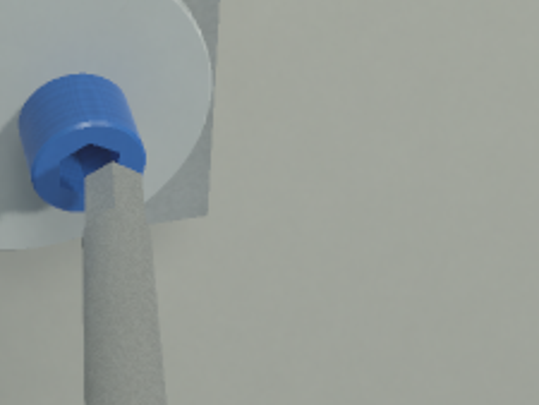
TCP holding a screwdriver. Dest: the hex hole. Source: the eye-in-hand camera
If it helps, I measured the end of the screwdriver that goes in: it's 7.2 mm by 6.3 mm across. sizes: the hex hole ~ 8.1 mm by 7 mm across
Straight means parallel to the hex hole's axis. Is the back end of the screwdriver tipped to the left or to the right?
left

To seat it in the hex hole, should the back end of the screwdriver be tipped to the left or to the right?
right

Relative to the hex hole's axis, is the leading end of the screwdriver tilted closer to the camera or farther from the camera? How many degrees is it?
Farther, 12.0°

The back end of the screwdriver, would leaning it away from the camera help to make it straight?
Yes

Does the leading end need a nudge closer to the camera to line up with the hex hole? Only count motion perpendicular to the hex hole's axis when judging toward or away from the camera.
No

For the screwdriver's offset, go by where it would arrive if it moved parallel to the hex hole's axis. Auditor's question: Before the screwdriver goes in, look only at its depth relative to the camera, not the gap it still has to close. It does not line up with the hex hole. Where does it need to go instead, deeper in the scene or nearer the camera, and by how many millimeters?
Deeper in the scene, 4 mm
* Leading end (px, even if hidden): (113, 187)
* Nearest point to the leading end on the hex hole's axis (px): (103, 215)
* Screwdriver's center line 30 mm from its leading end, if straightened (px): (180, 392)
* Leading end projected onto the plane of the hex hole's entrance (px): (99, 142)
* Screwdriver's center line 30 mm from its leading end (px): (123, 357)
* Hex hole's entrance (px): (89, 169)
